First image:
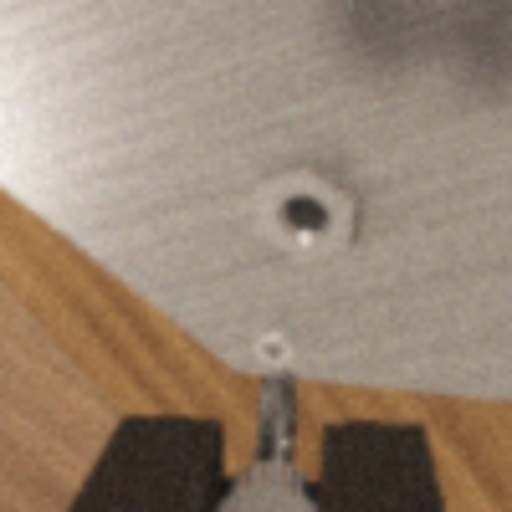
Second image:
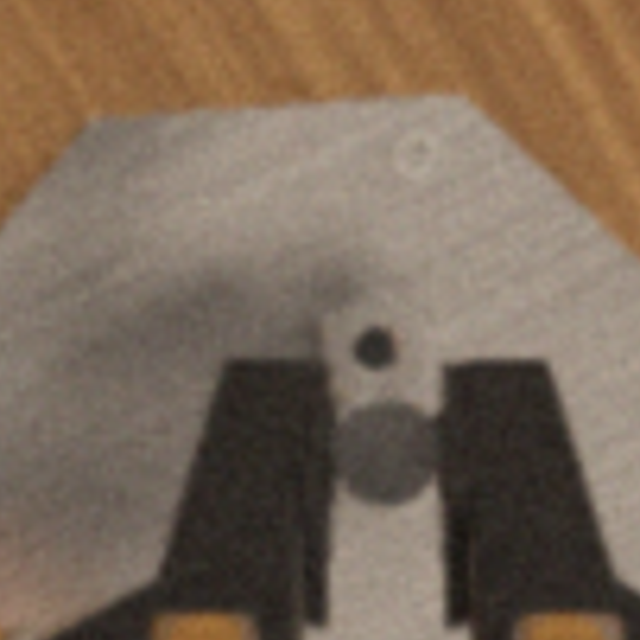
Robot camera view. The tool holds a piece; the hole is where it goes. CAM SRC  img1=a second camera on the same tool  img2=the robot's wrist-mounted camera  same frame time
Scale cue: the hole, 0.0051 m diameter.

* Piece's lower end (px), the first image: [280, 382]
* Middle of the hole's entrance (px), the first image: [304, 218]
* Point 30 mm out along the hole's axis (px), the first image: [237, 388]
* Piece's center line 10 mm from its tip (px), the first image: [274, 452]
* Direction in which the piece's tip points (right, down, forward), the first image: [0.02, -0.72, 0.70]
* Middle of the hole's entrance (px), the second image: [376, 350]
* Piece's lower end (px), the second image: [386, 404]
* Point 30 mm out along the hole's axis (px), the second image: [431, 403]
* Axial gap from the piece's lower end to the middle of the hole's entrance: 28.4 mm
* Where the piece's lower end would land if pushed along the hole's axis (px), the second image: [341, 354]
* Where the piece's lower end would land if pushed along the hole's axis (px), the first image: [339, 221]
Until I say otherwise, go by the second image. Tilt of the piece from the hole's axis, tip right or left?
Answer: Right
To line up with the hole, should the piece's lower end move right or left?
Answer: Right
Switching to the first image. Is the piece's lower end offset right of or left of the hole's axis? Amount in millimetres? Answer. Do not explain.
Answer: 3.9 mm right
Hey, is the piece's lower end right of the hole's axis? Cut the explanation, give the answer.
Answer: Yes
